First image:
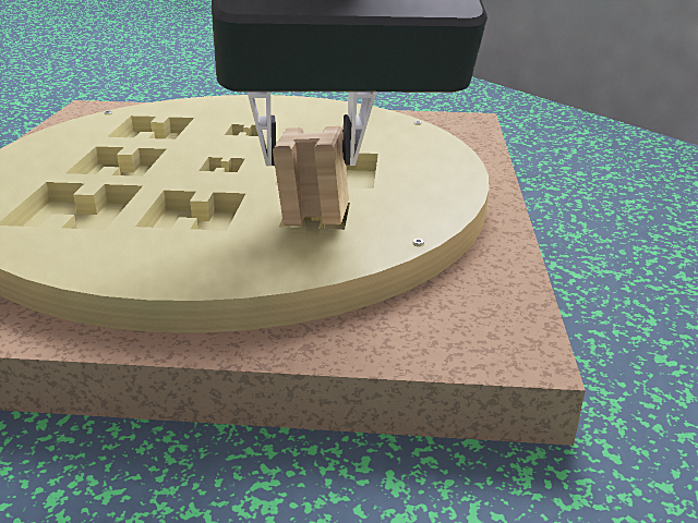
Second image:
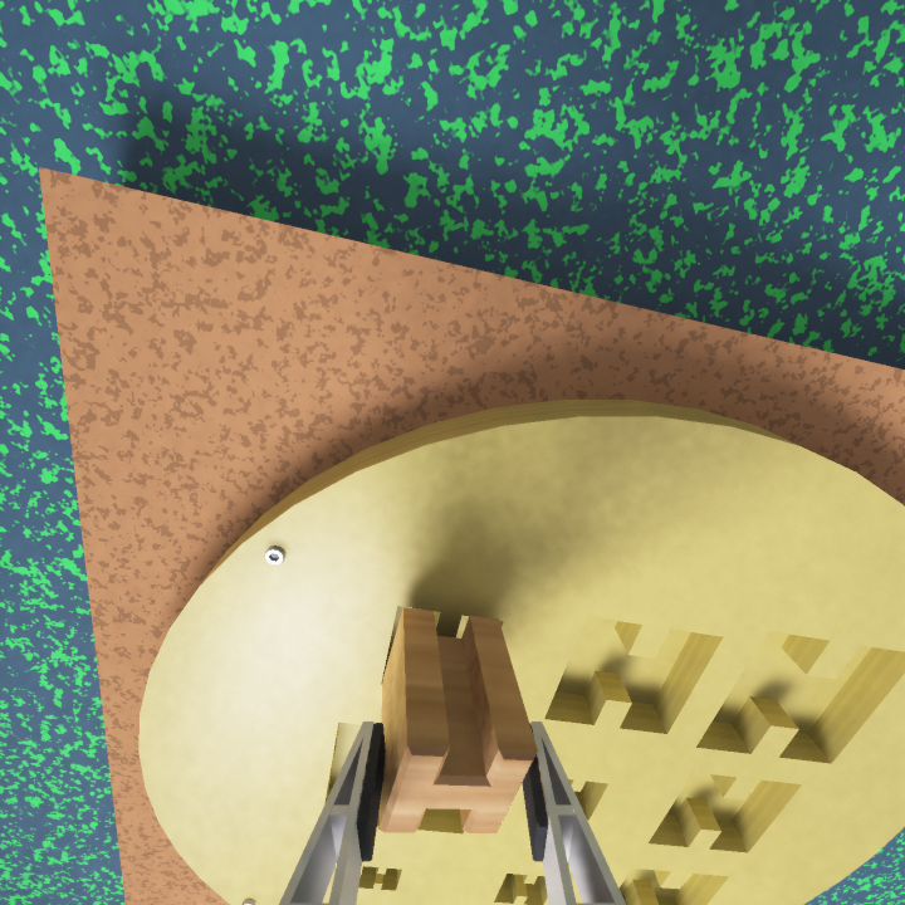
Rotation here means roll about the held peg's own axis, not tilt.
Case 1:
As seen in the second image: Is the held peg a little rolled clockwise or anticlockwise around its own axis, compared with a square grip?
Clockwise

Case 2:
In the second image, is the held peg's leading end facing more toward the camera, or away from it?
Away
